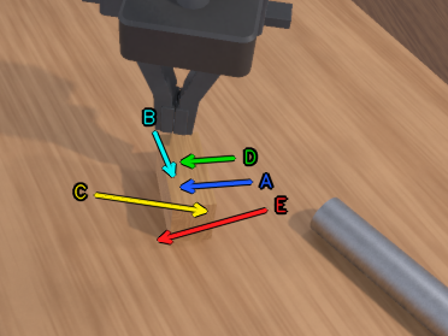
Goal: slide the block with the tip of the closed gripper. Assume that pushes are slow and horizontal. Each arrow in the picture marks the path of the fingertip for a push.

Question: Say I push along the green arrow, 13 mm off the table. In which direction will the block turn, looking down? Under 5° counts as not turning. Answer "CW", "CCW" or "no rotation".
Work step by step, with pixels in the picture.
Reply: The push goes from (233, 158) to (183, 162).
In the picture, it goes mostly left.
The center of mass is at (184, 186).
The push's line passes above the center of mass.
Pushing left, above the center of mass, turns it counterclockwise.
Answer: CCW
